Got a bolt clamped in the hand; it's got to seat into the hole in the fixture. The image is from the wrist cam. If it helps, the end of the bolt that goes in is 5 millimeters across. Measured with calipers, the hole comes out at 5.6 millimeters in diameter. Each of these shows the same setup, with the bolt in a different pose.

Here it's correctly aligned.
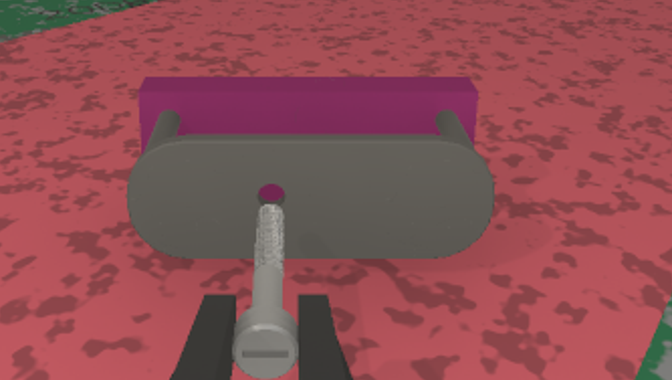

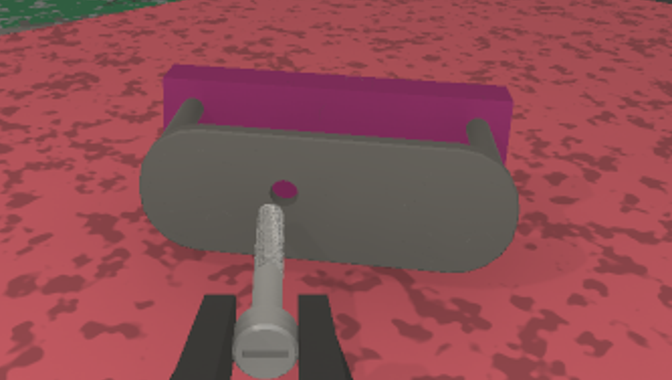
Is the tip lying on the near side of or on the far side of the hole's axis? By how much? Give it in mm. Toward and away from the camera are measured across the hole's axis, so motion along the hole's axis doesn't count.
Far side, 3 mm
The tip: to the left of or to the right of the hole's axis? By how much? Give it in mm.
Left, 1 mm
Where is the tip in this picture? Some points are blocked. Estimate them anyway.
[270, 214]
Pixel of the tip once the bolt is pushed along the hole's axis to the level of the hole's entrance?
[273, 204]

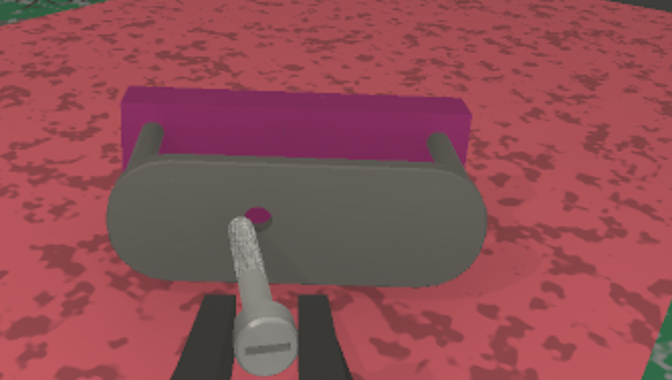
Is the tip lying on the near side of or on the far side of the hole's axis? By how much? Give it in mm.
Far side, 1 mm
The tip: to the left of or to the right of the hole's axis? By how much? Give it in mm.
Left, 3 mm
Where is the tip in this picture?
[240, 228]
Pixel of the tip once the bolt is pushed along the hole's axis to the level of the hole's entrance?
[240, 224]

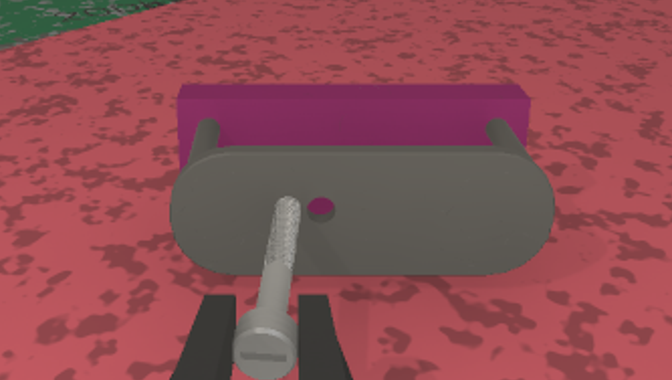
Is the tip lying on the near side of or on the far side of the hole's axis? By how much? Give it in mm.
Near side, 1 mm
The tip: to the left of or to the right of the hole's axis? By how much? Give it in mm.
Left, 6 mm
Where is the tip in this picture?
[288, 207]
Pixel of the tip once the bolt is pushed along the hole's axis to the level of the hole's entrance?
[288, 206]
